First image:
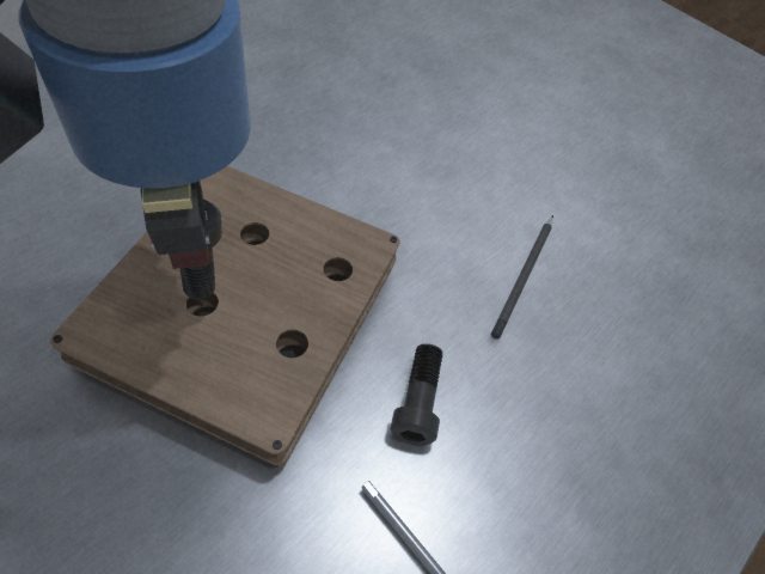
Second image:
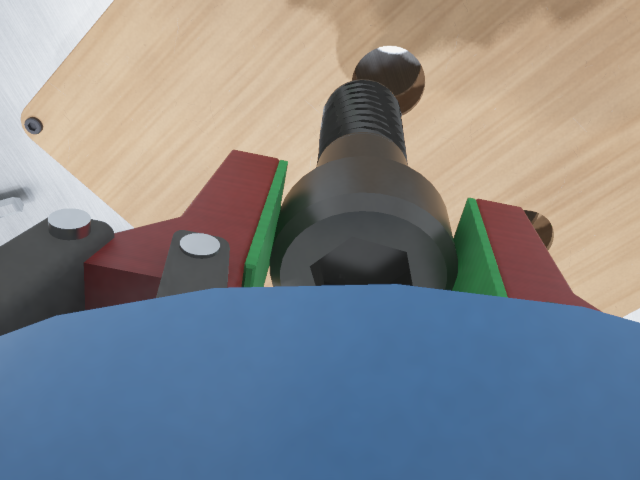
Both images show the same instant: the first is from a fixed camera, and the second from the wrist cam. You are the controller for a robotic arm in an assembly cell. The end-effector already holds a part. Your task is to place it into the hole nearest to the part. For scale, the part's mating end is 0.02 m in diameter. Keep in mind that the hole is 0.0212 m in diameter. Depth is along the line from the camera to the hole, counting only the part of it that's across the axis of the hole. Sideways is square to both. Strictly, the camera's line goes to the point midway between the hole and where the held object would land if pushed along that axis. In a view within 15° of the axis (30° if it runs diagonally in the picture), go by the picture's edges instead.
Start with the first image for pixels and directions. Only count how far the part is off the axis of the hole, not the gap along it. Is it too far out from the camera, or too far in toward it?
Too far in toward the camera, 7 mm.
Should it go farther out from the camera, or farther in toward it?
Farther out from the camera, 7 mm.
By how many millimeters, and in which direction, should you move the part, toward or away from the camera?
7 mm away from the camera
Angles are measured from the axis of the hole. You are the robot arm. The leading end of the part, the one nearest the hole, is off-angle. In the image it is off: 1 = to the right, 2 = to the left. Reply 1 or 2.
2
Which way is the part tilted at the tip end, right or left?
Left
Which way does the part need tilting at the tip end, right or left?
Right
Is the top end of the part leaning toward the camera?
No
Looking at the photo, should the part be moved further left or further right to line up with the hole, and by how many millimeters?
Further left, 1 mm
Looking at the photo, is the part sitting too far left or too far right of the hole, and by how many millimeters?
Too far right, 1 mm
